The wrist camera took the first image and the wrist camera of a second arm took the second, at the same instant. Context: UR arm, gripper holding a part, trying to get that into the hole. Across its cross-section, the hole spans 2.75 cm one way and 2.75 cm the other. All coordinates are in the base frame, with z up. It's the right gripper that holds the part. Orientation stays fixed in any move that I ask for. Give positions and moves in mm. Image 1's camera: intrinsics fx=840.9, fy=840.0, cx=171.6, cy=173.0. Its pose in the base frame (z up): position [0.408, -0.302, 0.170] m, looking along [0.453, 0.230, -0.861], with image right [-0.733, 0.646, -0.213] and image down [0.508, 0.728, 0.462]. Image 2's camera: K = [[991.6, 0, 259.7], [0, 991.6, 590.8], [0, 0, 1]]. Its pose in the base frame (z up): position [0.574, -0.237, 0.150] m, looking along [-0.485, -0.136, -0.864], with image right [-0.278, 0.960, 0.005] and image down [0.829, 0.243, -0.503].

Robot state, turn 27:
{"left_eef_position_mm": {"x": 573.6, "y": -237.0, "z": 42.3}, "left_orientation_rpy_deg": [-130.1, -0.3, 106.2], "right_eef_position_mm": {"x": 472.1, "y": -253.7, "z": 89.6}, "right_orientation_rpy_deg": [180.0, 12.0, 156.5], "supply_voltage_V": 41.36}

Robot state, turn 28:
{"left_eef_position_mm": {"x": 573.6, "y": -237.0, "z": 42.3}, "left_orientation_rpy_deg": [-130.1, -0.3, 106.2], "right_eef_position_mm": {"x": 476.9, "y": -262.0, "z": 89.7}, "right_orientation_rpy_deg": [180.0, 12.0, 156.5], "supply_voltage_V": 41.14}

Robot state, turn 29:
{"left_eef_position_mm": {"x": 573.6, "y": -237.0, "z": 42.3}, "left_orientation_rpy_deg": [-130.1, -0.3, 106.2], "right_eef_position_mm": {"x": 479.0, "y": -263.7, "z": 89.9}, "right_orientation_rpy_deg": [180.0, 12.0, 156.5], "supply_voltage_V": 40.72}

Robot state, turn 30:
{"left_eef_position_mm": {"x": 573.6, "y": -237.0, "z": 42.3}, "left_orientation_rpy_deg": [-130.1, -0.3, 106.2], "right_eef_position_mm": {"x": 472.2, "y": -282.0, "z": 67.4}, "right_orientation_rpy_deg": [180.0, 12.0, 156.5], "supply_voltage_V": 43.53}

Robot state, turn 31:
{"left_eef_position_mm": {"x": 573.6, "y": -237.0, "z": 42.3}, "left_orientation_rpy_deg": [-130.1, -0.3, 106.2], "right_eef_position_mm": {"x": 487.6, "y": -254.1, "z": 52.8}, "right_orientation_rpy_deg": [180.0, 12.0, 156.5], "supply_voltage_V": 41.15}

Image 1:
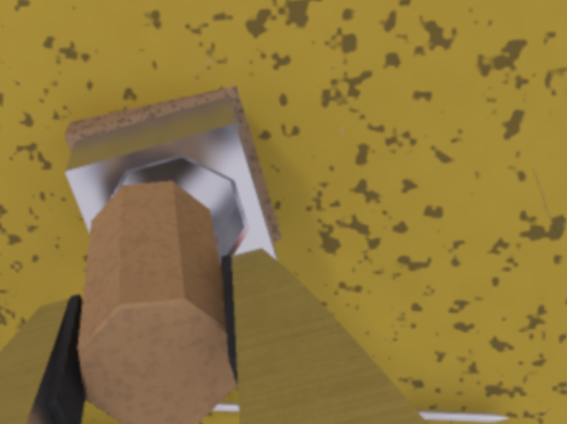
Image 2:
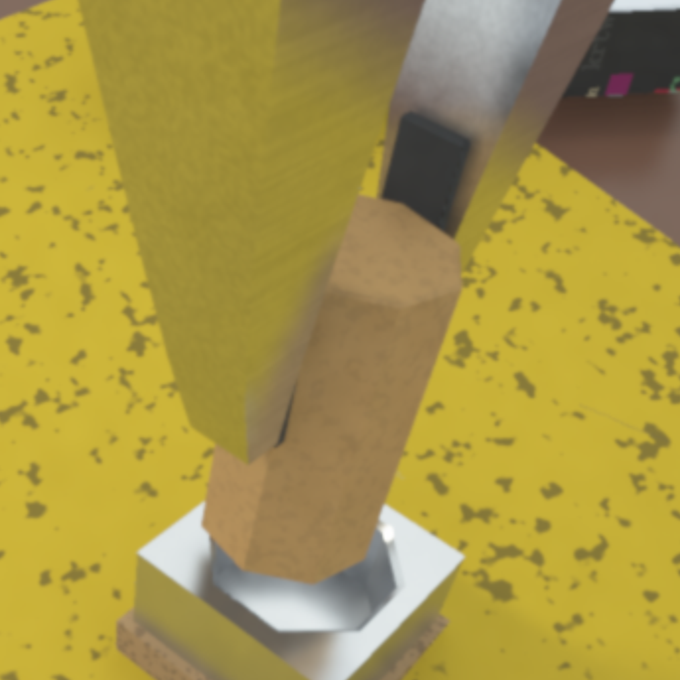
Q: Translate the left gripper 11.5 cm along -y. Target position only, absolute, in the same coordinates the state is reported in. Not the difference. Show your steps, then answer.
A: Now at {"x": 573.6, "y": -237.0, "z": 42.3}
Move by {"x": 0.0, "y": -115.0, "z": 0.0}
x: 573.6 + 0.0 = 573.6
y: -237.0 - 115.0 = -352.0
z: 42.3 + 0.0 = 42.3
Final answer: {"x": 573.6, "y": -352.0, "z": 42.3}
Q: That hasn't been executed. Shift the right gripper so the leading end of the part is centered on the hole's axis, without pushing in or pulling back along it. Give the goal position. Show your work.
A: Now at {"x": 487.6, "y": -254.1, "z": 52.8}
Move by {"x": -2.3, "y": 4.0, "z": -0.8}
x: 487.6 - 2.3 = 485.3
y: -254.1 + 4.0 = -250.1
z: 52.8 - 0.8 = 52.0
Final answer: {"x": 485.3, "y": -250.1, "z": 52.0}
